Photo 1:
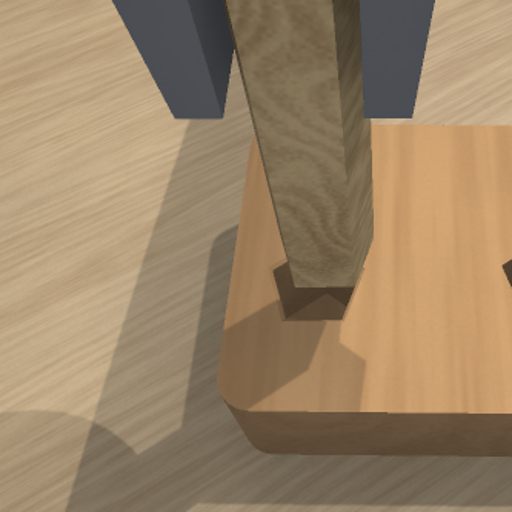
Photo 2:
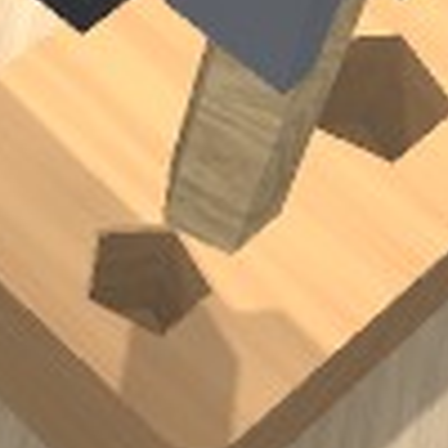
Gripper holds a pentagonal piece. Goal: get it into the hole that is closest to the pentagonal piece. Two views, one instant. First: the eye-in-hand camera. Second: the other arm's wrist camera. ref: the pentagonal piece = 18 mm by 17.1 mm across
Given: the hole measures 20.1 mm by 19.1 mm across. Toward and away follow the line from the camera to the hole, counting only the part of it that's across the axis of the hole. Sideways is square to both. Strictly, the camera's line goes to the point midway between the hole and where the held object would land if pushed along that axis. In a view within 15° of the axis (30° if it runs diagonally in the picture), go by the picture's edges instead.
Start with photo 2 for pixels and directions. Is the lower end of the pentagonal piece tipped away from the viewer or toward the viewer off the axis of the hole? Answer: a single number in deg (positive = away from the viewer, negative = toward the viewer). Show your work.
If it were straight, the pentagonal piece would be seen about 34° from end-on
It's seen about 34° from end-on
Its back end leans 34 - 34 = 0°
Final answer: 0

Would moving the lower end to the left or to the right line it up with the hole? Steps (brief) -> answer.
Lower end at (217, 201), hole at (147, 274)
Gap along the axis ≈ 24.0 mm
Pushed straight in, it lands at (189, 280)
Its miss has a component of 41.8 px to the right
Scale that way ≈ 6.35 px/mm
Offset = 41.8 / 6.35 = 6.6 mm
Final answer: left
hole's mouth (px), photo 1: (315, 282)
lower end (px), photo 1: (326, 250)
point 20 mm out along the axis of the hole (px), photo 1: (307, 237)
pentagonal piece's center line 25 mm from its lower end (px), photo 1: (316, 175)
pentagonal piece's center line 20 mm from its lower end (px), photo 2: (243, 127)
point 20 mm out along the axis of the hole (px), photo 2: (167, 209)
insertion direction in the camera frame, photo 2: [0.01, 0.59, 0.81]
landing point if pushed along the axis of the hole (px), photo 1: (334, 303)

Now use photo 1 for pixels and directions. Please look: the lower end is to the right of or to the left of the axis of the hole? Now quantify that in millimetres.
3.3 mm right
